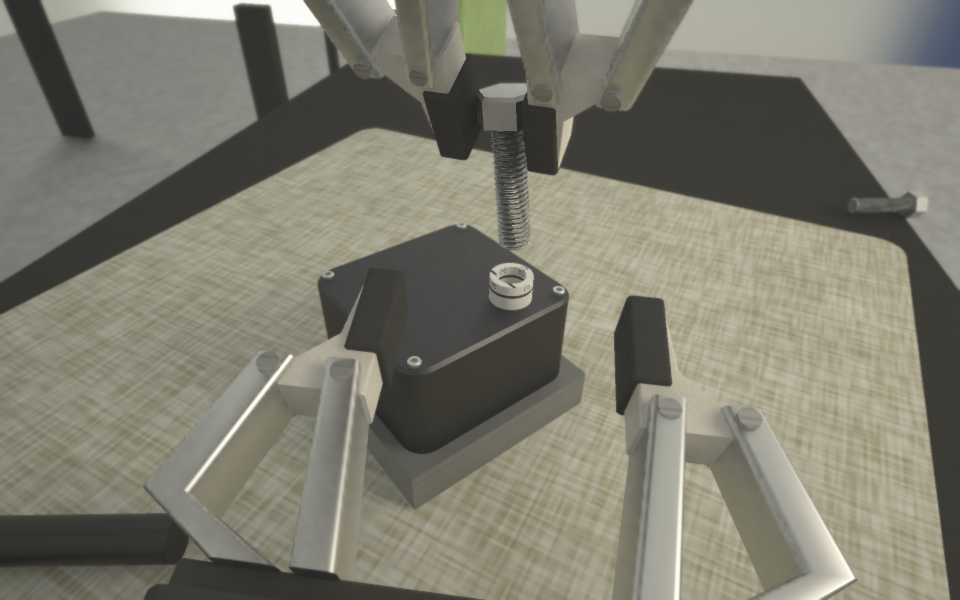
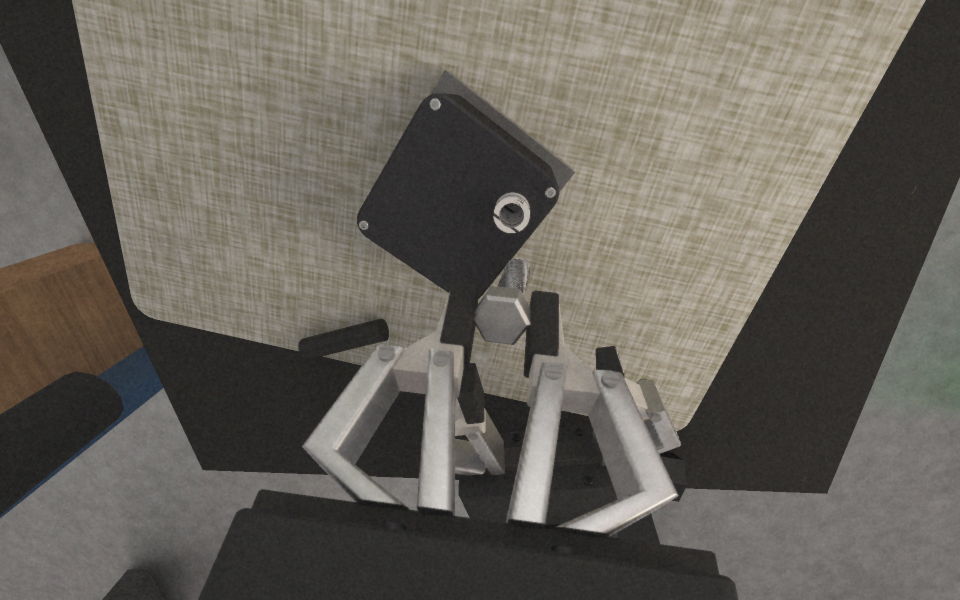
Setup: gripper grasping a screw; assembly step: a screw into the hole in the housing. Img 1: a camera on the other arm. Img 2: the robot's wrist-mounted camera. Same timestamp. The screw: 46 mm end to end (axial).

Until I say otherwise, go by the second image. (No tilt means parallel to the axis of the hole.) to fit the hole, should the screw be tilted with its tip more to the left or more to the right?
left

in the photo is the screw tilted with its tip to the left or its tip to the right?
right

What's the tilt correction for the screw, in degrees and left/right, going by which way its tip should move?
6° left

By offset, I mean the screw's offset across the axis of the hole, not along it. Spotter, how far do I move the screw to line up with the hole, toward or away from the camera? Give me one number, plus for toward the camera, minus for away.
+15.3 mm

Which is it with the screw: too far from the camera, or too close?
Too far from the camera, 15.3 mm.

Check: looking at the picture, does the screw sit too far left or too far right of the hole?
Too far right

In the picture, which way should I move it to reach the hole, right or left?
left

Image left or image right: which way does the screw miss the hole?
Image right
